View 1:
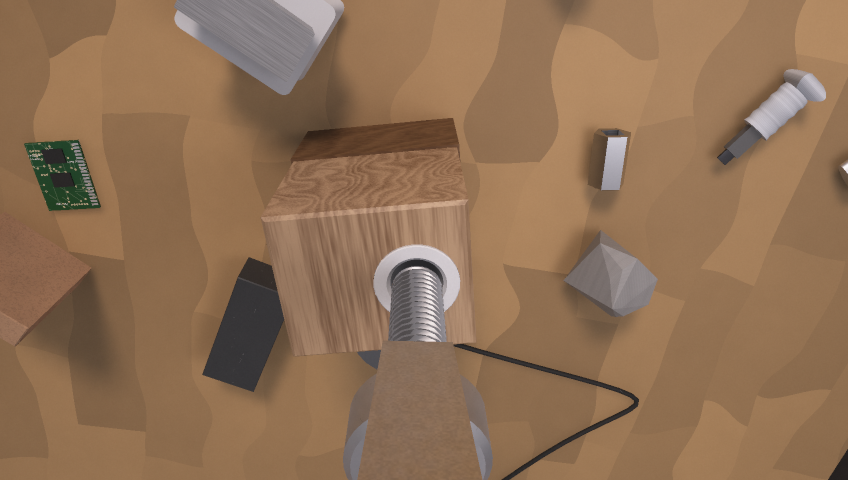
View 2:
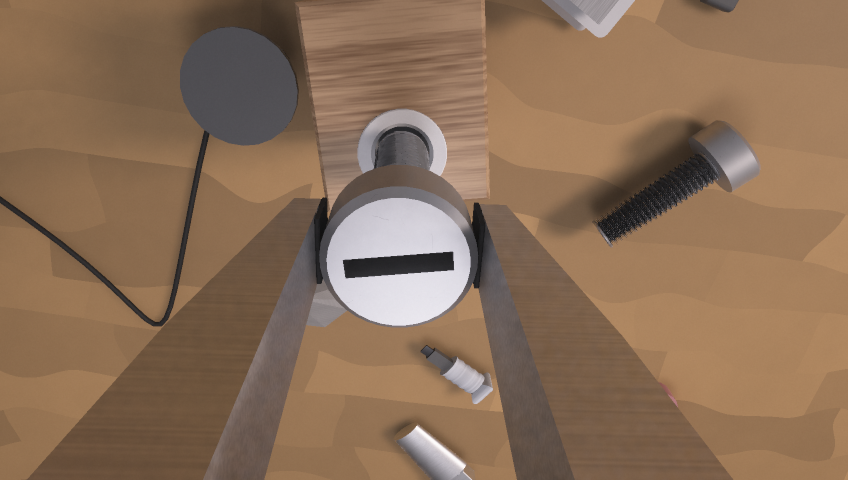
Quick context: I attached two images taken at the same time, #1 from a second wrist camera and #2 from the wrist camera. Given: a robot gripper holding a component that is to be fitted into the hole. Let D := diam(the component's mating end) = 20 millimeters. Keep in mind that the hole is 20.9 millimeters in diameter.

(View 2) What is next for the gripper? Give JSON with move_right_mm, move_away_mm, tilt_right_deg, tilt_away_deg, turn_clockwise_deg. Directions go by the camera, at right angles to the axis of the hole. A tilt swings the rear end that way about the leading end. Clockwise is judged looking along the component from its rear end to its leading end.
{"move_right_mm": 0.0, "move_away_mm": 0.0, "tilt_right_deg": 0, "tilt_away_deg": 0, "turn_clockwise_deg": 0}
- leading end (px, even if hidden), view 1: [416, 287]
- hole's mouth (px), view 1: [416, 284]
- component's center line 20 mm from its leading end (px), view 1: [417, 316]
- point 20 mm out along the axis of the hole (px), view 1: [417, 313]
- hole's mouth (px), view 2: [402, 154]
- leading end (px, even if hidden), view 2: [402, 155]
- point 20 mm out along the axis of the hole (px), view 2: [401, 171]
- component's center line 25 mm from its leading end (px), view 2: [401, 177]
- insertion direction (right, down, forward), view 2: [-0.01, -0.42, 0.91]
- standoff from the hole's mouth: 2 mm
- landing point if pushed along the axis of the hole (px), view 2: [402, 154]
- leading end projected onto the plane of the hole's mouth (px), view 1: [416, 284]
